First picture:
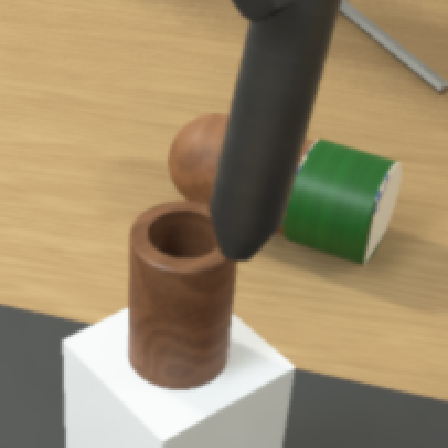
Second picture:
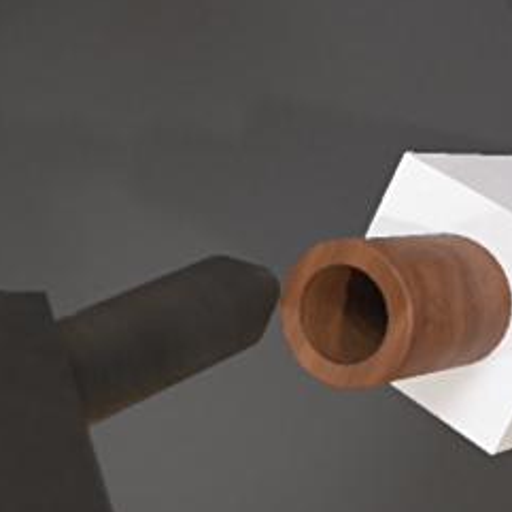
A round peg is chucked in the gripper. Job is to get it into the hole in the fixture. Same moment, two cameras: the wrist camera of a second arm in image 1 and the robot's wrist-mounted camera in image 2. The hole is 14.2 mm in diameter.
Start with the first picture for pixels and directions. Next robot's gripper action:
Tilt the round peg's rear end 7° left and 11° to the near side, pivoting on its leading end. Shift the round peg 9.8 mm left and 7.1 mm to the far side. Then push it straight in.
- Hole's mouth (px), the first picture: [184, 234]
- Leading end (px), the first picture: [236, 252]
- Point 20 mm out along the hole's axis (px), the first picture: [190, 146]
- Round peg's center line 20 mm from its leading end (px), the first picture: [260, 154]
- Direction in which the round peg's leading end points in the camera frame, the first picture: [-0.13, 0.79, 0.59]
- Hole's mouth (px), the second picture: [342, 314]
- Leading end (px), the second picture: [262, 287]
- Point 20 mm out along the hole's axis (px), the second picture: [262, 325]
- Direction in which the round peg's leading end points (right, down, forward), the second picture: [0.71, -0.20, 0.67]
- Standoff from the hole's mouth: 2.3 mm
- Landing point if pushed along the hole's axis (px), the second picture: [271, 286]
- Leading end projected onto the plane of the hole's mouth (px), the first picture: [235, 262]
